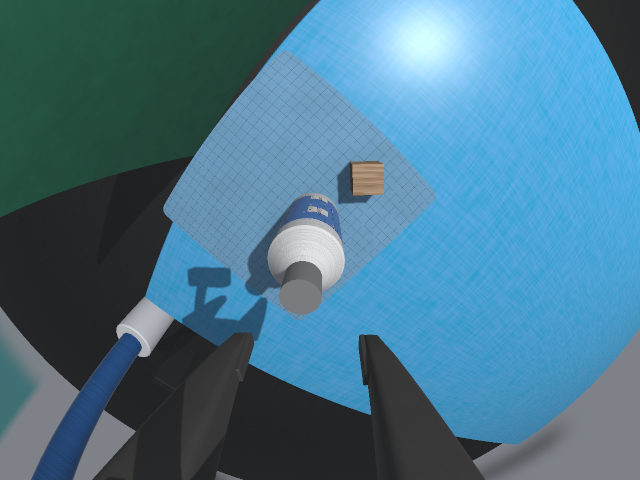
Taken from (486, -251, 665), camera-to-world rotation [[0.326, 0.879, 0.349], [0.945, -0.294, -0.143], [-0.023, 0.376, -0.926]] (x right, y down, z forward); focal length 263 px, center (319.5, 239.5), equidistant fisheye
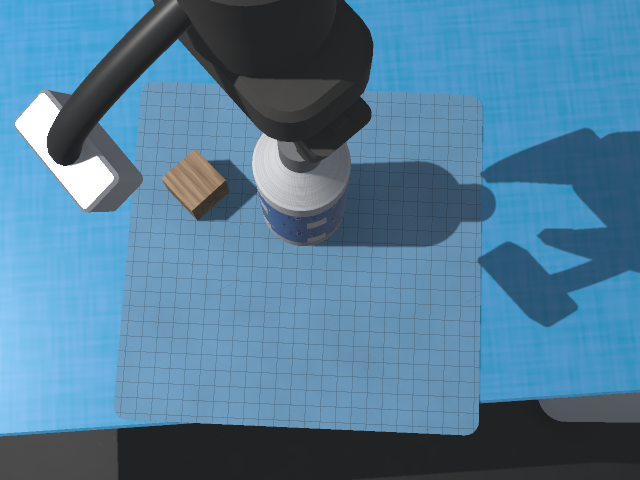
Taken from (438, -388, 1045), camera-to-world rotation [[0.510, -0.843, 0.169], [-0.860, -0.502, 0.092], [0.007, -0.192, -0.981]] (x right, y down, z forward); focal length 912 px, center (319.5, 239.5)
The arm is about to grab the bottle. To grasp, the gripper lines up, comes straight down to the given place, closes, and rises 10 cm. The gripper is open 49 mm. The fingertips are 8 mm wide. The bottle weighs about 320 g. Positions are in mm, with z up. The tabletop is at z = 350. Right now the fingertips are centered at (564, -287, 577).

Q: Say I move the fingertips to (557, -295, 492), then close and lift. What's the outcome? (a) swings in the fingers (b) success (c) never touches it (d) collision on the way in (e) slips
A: e

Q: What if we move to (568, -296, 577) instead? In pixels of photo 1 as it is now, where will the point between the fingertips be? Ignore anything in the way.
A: (290, 348)

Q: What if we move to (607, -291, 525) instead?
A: (325, 331)
